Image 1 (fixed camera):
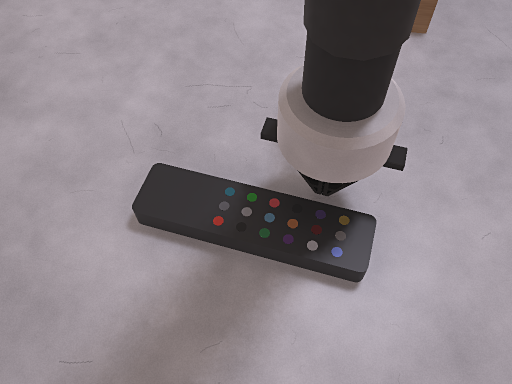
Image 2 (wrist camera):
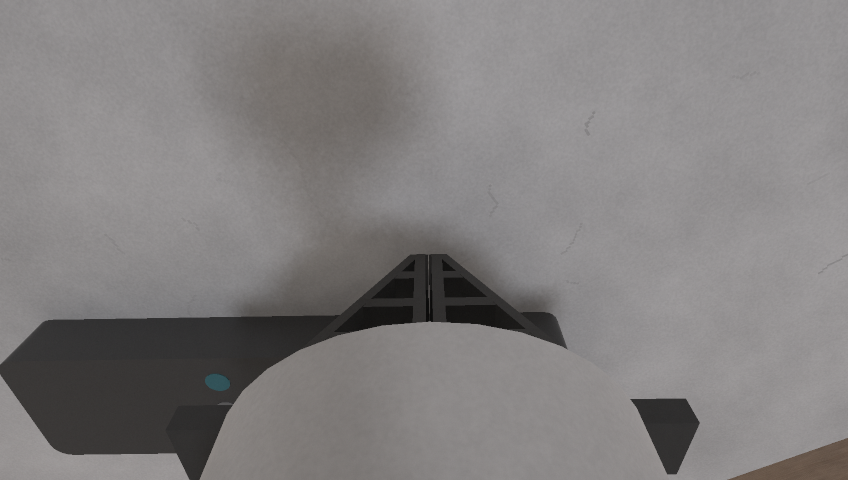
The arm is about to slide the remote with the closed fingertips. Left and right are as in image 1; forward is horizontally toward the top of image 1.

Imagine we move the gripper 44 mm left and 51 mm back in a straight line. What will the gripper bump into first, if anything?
The remote
